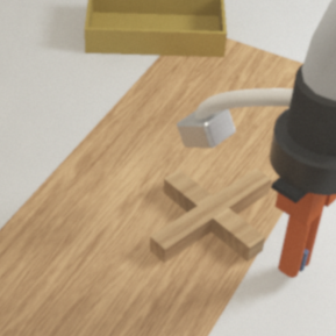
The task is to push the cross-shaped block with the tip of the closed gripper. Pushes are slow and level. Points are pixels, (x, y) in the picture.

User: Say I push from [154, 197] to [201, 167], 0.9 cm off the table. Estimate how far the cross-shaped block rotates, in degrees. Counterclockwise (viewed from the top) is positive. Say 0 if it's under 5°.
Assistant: -43
